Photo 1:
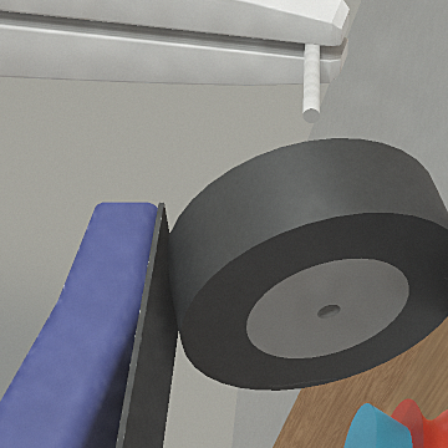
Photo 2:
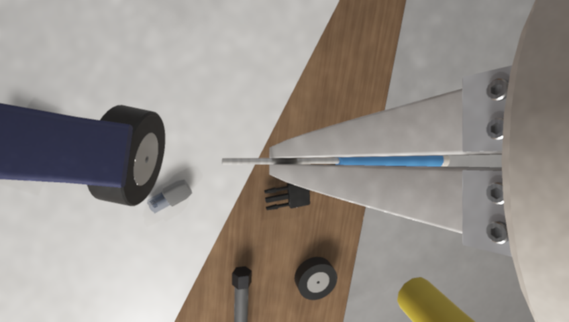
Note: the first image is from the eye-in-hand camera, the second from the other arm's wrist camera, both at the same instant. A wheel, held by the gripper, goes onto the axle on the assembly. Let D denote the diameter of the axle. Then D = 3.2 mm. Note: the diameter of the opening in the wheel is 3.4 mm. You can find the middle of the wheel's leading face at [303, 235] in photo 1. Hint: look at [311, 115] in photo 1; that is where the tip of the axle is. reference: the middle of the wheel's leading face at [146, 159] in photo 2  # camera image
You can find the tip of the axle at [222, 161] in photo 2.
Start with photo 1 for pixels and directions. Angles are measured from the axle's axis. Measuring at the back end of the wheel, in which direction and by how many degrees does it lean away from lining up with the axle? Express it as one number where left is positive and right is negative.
-15°
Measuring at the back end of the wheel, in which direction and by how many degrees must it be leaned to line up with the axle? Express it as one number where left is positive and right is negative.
+15°
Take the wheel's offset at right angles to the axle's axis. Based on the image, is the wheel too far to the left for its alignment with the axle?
Yes
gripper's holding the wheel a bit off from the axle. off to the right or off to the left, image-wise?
to the left
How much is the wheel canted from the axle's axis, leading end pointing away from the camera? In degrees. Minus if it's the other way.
-13
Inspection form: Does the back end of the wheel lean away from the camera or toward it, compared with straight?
The back end leans 13° away from the camera.
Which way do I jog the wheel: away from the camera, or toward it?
toward
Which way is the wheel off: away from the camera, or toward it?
away
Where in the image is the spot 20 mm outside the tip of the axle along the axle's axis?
[310, 179]
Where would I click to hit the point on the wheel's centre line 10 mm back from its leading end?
[320, 287]
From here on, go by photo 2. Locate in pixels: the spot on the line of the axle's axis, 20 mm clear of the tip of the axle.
[178, 161]
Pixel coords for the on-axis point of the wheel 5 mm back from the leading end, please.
[135, 156]
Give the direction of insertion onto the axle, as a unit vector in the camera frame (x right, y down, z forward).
[0.96, -0.01, 0.29]
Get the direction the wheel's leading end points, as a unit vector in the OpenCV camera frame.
[0.98, 0.20, 0.02]
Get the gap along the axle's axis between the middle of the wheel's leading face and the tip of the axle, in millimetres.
33.3
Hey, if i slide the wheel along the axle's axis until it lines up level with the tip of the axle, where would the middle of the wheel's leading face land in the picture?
[222, 158]
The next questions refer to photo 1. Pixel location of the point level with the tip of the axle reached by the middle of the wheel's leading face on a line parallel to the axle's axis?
[306, 121]
